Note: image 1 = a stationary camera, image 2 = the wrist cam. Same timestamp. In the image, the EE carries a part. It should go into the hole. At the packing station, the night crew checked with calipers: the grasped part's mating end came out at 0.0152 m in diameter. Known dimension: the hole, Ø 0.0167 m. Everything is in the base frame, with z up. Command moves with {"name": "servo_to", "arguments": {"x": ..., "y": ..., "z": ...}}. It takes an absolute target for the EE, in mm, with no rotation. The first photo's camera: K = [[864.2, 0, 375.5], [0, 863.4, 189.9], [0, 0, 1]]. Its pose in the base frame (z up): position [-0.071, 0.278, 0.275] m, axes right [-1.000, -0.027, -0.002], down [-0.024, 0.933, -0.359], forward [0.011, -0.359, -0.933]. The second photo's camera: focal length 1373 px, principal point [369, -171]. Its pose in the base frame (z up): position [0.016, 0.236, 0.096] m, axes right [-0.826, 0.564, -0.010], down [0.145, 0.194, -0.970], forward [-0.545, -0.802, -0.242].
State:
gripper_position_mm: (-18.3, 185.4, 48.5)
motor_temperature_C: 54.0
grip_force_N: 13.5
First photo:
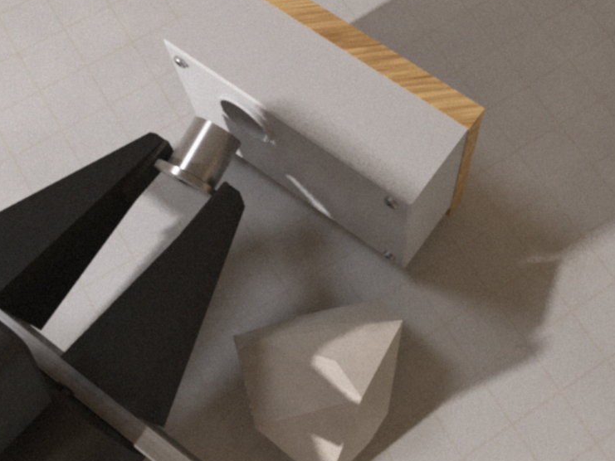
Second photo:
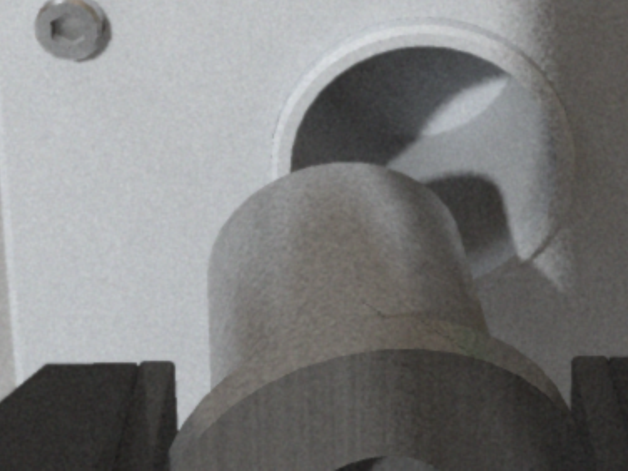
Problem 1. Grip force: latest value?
13.5 N

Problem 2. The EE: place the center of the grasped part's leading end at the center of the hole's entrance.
{"name": "servo_to", "arguments": {"x": -26.0, "y": 183.7, "z": 51.9}}
